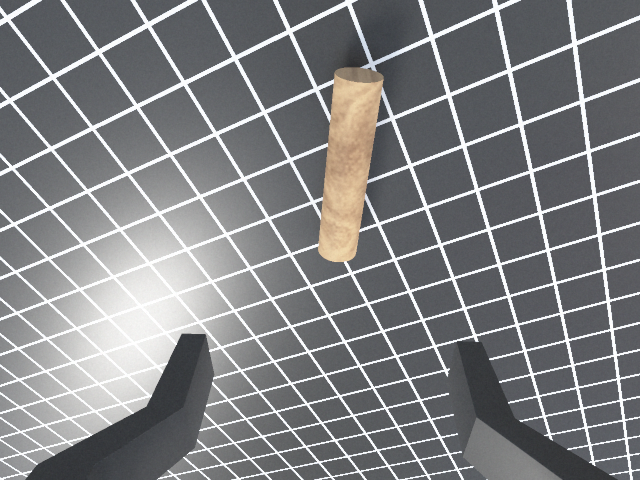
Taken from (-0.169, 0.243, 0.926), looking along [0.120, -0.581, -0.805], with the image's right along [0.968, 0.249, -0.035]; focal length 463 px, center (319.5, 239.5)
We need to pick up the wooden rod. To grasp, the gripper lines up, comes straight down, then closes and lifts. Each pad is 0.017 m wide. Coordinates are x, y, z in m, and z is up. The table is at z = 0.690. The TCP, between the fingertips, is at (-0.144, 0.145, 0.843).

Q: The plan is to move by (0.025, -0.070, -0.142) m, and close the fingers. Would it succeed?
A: Yes.

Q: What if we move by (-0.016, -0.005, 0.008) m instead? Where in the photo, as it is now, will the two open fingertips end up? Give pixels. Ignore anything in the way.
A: (141, 379) and (392, 387)

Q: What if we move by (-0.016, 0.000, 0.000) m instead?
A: (152, 344) and (396, 351)

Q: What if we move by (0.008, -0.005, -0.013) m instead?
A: (244, 335) and (461, 341)

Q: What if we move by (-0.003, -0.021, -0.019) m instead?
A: (207, 348) and (405, 354)

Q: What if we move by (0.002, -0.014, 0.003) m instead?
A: (209, 394) and (439, 401)

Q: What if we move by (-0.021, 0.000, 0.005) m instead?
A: (127, 354) and (379, 362)

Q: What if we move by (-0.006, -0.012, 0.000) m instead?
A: (184, 377) and (413, 384)
